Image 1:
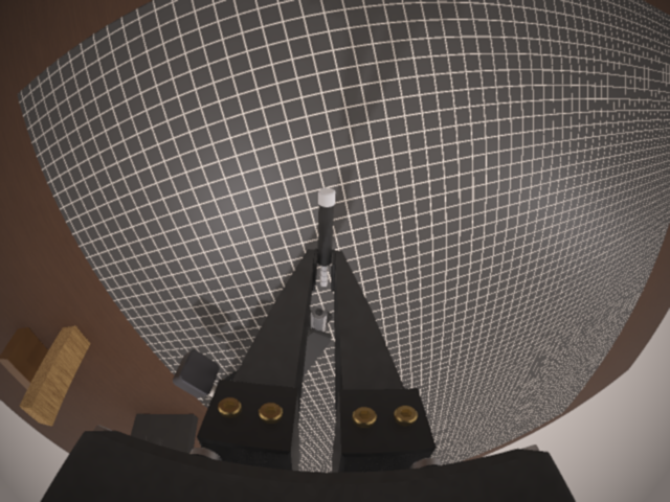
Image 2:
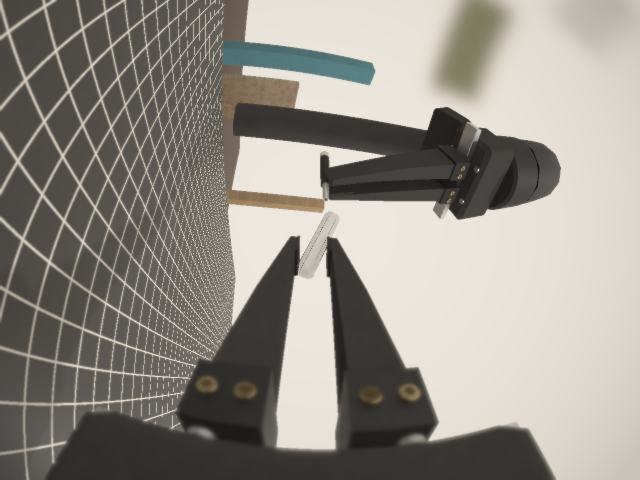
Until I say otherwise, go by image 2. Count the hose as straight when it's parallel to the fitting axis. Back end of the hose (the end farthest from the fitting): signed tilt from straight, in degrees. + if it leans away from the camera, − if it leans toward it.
-5°
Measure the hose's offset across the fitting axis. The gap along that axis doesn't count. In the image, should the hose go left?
Yes
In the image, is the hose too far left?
No
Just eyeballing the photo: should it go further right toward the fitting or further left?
It should go further left.
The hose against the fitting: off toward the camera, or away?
toward the camera
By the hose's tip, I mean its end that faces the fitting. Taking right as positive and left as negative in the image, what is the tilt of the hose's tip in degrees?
20°
